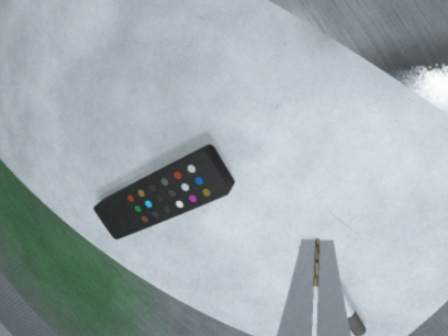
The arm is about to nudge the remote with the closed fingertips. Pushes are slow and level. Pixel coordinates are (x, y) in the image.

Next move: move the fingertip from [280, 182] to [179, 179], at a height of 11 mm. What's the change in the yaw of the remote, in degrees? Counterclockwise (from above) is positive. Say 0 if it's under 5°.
8
